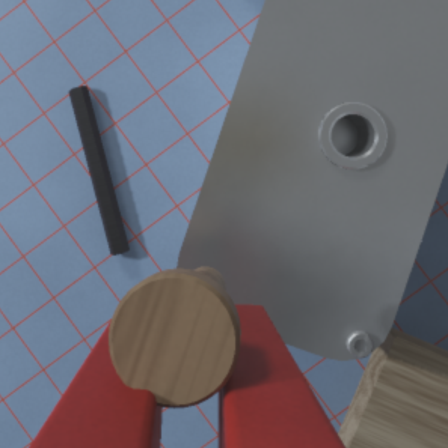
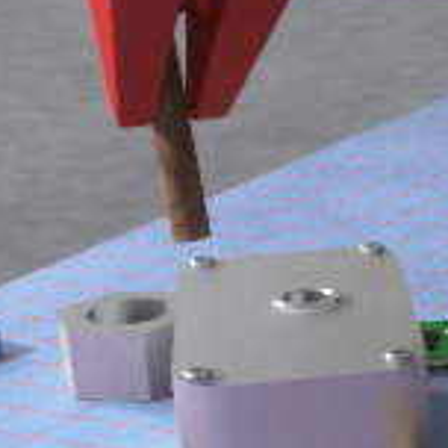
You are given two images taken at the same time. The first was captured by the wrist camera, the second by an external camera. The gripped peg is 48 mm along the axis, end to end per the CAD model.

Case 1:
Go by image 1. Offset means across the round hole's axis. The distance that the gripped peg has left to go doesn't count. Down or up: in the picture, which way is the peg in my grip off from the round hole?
down
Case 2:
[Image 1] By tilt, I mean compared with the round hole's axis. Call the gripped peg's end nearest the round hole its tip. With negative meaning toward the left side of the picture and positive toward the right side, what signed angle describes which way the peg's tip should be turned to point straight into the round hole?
-3°
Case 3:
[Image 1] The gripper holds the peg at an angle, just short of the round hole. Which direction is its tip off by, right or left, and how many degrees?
Right, 3 degrees
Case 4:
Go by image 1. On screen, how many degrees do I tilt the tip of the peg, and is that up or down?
5°, up
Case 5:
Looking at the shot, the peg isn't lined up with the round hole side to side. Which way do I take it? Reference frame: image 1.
Right
